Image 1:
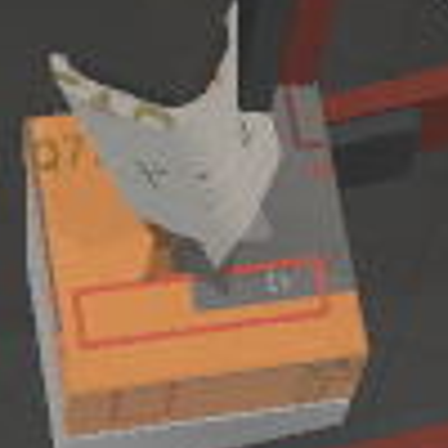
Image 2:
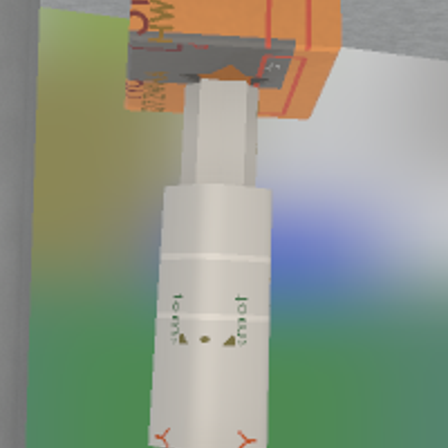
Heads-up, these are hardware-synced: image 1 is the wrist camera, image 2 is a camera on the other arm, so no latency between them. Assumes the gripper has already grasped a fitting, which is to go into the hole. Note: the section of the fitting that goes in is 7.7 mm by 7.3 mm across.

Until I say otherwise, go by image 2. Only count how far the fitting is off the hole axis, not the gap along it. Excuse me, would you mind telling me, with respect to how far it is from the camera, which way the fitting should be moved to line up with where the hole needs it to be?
Farther from the camera

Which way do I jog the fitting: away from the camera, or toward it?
away

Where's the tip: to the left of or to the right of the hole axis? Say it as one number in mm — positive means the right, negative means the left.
-0.4

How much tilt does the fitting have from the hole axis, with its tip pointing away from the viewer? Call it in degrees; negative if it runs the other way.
-11

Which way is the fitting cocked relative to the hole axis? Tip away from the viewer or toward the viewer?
toward

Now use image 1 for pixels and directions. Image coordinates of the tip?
[221, 218]

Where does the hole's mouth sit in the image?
[194, 233]

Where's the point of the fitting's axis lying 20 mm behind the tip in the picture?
[182, 126]

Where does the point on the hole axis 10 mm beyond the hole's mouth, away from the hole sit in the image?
[202, 184]

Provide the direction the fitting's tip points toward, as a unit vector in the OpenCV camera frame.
[0.16, 0.31, 0.94]

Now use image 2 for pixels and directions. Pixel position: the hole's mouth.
[226, 83]

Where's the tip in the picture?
[222, 84]

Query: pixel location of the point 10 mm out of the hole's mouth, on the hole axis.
[223, 175]

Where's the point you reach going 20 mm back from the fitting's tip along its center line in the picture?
[214, 282]

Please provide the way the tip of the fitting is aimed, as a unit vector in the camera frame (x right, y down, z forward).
[0.03, -0.97, 0.26]

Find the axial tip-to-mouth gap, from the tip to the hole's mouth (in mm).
0.9 mm

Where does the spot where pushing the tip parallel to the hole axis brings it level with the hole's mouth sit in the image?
[222, 76]

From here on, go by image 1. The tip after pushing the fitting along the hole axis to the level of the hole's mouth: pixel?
[221, 222]
